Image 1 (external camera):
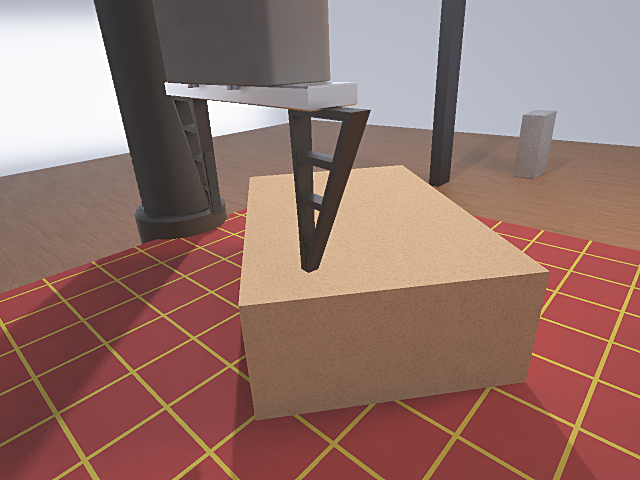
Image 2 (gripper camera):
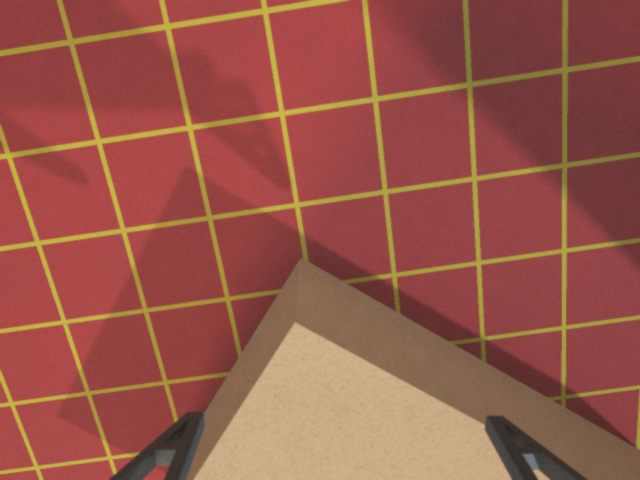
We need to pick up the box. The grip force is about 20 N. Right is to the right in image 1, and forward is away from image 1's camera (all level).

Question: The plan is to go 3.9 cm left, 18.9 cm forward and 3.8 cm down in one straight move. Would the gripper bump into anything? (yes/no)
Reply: yes
